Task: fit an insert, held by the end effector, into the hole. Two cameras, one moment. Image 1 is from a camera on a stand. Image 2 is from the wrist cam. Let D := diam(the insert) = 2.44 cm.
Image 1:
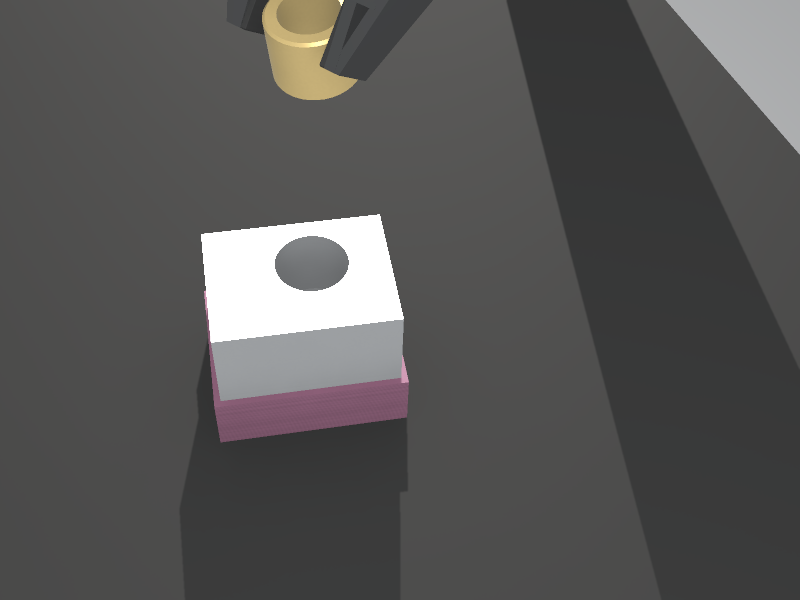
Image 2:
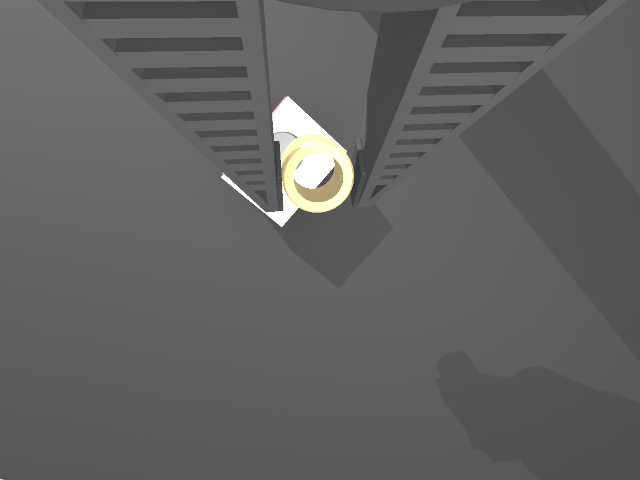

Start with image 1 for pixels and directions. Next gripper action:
Swing the insert's rear end 5° to the right and 6° further from the camera, pivoting on its leading end. Shift the insert 4.4 mm to the left and 7.8 mm further from the camera. Then push it straight in.

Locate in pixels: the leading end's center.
(317, 67)

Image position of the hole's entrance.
(311, 263)

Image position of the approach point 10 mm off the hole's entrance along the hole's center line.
(310, 242)

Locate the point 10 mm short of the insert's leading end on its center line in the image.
(313, 39)

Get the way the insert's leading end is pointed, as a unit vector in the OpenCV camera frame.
[0.05, 0.56, 0.83]

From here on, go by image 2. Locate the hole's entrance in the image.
(283, 152)

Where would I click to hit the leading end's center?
(312, 166)

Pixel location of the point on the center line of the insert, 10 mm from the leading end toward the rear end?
(315, 172)

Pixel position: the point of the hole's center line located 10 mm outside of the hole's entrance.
(284, 153)

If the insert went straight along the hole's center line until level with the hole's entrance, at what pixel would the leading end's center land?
(298, 157)

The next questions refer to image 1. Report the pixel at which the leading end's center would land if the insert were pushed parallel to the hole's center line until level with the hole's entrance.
(325, 280)

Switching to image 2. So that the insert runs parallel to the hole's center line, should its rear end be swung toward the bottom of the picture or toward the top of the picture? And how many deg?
8° up

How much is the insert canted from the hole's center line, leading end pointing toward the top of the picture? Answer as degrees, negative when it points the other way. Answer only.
8
